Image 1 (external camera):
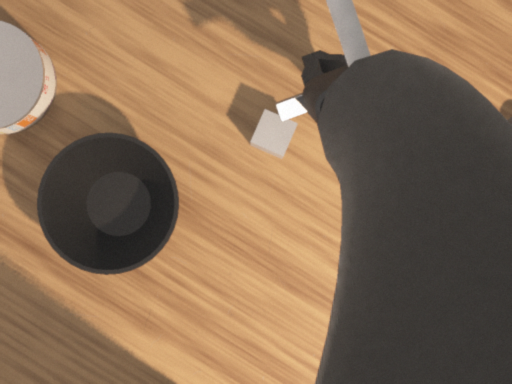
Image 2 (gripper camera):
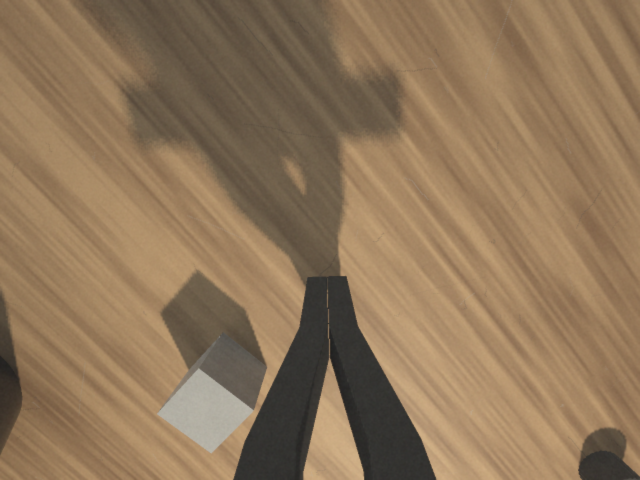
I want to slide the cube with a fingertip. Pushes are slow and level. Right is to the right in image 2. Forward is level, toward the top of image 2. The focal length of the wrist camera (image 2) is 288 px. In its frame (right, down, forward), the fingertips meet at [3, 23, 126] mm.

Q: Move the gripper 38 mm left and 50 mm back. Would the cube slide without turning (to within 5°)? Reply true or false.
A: false

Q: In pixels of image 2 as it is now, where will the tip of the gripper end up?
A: [245, 393]

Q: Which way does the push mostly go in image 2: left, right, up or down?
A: down

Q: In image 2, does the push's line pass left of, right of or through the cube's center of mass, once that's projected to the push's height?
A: Right of it

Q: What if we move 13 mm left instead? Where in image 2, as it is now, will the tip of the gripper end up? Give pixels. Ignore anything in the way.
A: [298, 292]

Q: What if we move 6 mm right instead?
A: [342, 292]

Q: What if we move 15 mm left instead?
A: [292, 292]

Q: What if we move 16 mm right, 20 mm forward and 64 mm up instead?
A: [408, 314]
